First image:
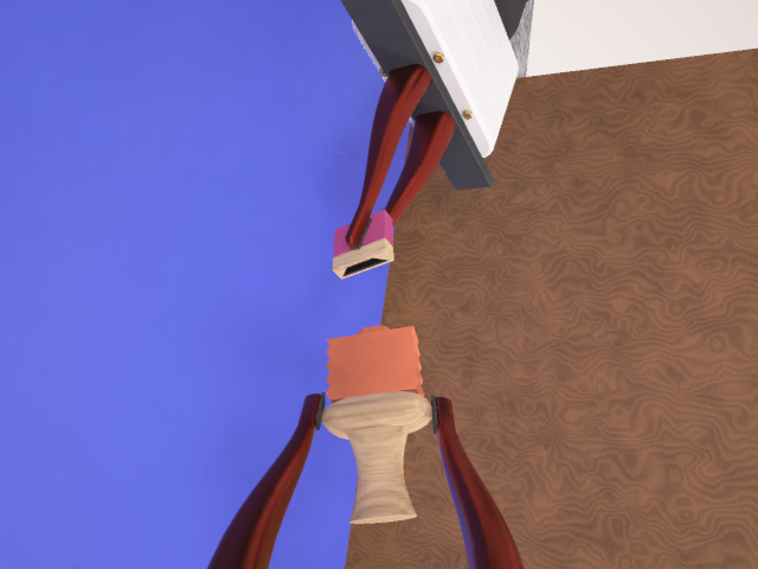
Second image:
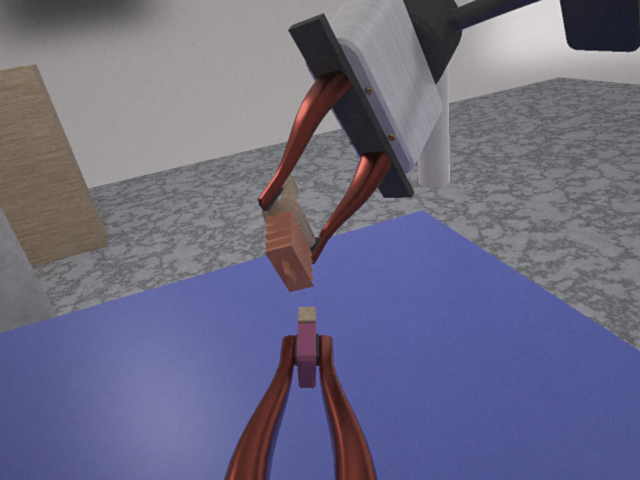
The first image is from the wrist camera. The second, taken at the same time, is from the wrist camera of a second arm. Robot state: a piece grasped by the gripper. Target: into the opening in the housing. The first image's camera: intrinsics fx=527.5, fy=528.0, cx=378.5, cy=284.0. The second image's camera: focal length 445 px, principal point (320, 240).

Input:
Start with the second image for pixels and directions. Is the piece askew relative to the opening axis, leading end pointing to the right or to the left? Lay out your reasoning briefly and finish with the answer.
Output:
Leading end at (290, 279)
50 mm back along its center line: (289, 207)
If it were straight, that would be at (294, 209)
The difference has a component of 5.6 px to the left
At about 1.83 px/mm, that's 5.6 / 1.83 = 3.1 mm
Its tail end leans asin(3.1 / 50) = 4° that way, so its leading end points to the right
Answer: right

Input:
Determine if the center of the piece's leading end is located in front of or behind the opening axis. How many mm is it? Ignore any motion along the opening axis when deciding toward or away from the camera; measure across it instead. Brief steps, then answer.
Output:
The second image: leading end at (290, 279), opening at (307, 323)
The first image: leading end at (372, 327), opening at (362, 265)
Let g be the gap along the axis, d the offset away from the second image's camera, and s the offset to the right in the second image
s ≈ -8.5 mm
In the second image it looks 20.1 mm out along the axis: 0.83 g - 0.55 d - 0.01 s = 20.1
In the first image it looks 23.7 mm out along the axis: 0.78 g + 0.36 d - 0.51 s = 23.7
Solving: g = 24.5 mm, d = 0.6 mm
Answer: 0.6 mm behind

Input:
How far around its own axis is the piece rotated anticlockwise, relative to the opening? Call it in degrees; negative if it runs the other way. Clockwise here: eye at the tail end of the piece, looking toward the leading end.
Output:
-17
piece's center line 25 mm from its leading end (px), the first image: (375, 387)
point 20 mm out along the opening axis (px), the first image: (361, 306)
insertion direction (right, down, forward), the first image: [0.00, -0.80, 0.60]
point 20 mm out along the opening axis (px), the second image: (308, 287)
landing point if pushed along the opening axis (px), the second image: (288, 324)
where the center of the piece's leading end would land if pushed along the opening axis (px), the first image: (372, 277)

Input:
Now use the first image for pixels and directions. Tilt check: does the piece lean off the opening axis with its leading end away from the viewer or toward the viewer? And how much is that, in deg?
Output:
2 deg toward

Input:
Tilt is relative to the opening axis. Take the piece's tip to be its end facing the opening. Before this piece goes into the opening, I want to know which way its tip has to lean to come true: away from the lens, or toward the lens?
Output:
Away from the lens

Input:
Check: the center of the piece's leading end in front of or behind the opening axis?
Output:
behind

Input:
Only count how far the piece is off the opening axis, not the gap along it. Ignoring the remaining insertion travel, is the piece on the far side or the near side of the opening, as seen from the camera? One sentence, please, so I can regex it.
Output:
It is on the far side.
